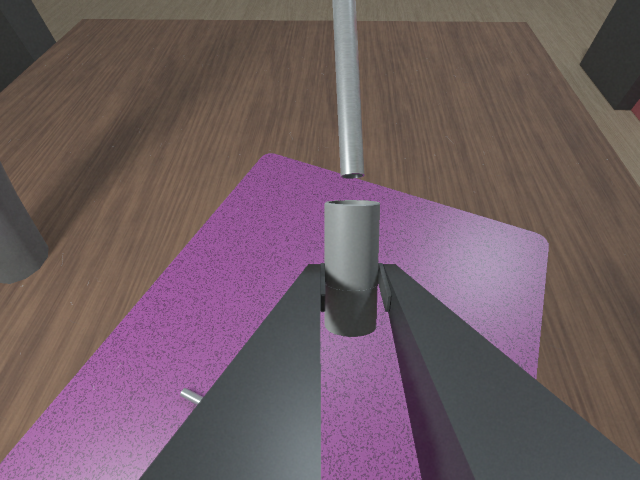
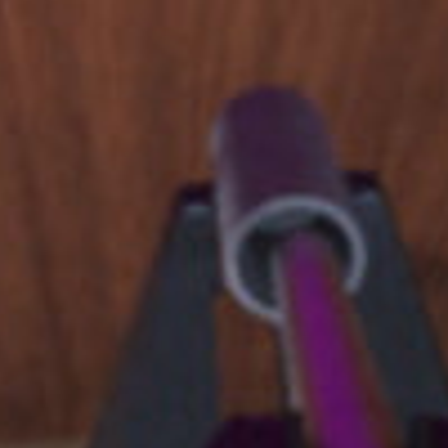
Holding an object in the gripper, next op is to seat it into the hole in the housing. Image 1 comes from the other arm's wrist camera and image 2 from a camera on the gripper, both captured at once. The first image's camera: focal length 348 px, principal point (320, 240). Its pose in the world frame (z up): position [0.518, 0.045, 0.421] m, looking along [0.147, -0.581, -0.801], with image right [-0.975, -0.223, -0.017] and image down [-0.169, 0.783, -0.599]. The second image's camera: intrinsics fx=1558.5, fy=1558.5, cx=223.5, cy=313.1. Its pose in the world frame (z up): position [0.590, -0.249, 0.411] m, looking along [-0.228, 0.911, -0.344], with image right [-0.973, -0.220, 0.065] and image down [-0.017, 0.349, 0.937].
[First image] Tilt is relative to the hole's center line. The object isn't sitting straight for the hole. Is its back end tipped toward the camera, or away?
Away
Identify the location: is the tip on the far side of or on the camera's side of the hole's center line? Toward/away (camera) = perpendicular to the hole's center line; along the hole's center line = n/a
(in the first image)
Far side
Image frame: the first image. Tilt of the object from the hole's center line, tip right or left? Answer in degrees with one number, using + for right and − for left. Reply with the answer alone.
4
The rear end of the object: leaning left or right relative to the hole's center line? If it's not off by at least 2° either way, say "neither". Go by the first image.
Left
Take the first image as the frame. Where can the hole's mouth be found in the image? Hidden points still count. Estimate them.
(352, 202)
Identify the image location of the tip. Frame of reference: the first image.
(352, 176)
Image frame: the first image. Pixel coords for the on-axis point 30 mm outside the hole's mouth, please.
(353, 117)
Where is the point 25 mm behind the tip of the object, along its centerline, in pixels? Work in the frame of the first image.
(349, 111)
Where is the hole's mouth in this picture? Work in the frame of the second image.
(295, 261)
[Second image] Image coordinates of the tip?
(304, 262)
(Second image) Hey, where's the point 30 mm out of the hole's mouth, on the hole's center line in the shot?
(318, 360)
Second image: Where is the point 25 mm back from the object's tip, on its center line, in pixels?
(313, 302)
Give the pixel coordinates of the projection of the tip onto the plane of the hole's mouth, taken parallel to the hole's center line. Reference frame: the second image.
(297, 234)
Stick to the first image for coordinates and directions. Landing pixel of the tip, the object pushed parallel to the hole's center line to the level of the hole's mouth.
(352, 201)
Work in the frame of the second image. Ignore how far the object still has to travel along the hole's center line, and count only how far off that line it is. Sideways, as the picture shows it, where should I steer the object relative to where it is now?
Further left
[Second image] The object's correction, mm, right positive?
-1.1 mm
